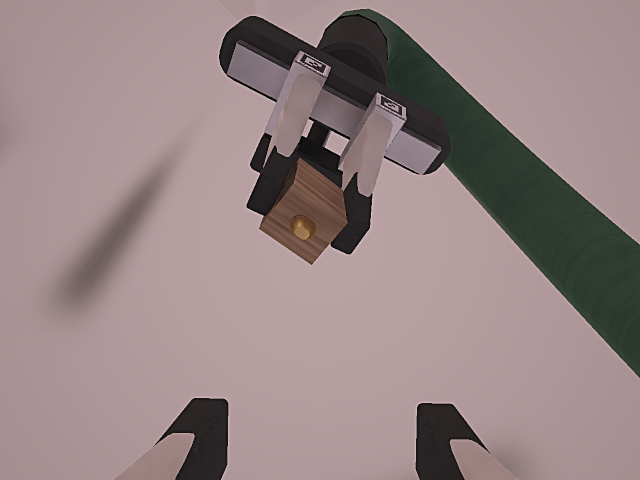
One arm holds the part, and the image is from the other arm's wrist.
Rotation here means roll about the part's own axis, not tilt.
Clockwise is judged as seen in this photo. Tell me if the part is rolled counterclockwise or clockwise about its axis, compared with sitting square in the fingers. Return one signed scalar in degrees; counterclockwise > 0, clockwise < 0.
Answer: -11

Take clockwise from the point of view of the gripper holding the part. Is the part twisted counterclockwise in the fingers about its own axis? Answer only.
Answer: Yes
